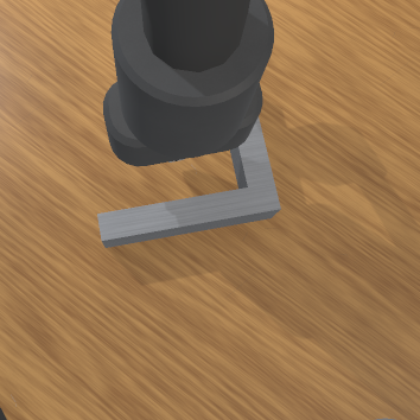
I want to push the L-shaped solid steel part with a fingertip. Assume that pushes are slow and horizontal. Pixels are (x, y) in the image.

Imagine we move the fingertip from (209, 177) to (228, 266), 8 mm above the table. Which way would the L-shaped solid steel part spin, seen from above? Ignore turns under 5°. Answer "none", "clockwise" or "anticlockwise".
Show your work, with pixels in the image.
In the image, it goes mostly down.
The center of mass is at (211, 180).
The push's line passes through the center of mass.
Pushing down, through the center of mass, slides it with almost no turn.
Answer: none
